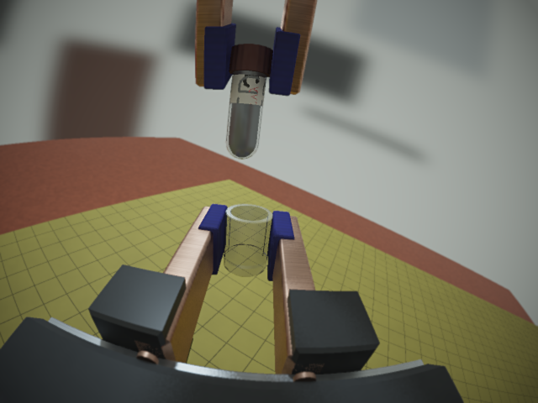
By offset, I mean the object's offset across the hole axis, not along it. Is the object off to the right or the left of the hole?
It's off to the left.
